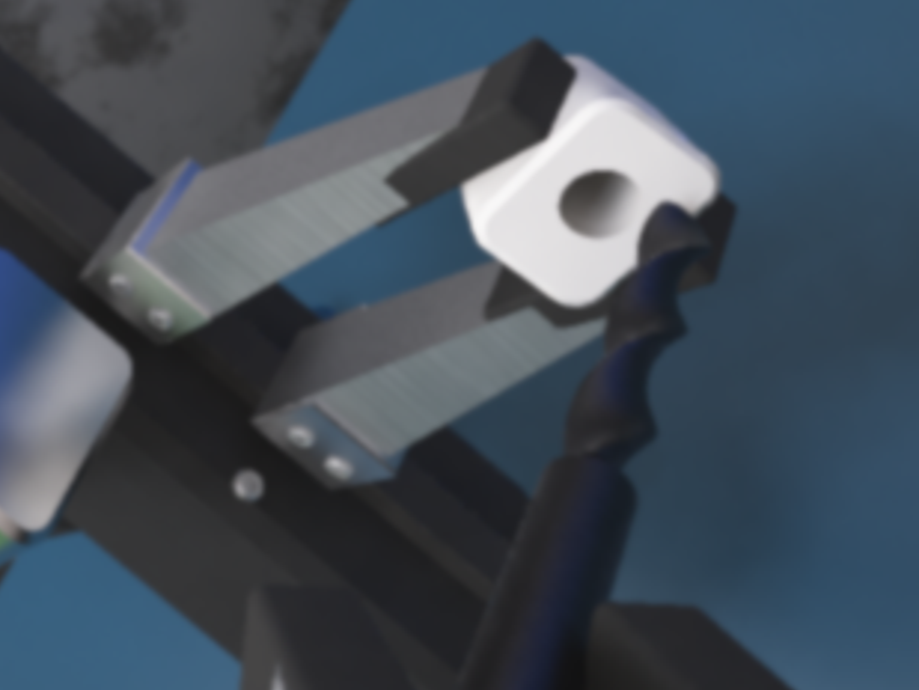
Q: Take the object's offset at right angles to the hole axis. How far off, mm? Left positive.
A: -6.6 mm
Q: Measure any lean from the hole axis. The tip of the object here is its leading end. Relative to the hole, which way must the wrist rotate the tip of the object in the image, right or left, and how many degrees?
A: Left, 19 degrees
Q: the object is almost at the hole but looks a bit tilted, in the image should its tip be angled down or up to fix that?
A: its tip should be angled down.
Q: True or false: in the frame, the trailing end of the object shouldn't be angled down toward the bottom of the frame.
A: True
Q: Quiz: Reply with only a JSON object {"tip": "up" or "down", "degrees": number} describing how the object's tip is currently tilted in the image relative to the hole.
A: {"tip": "up", "degrees": 10}
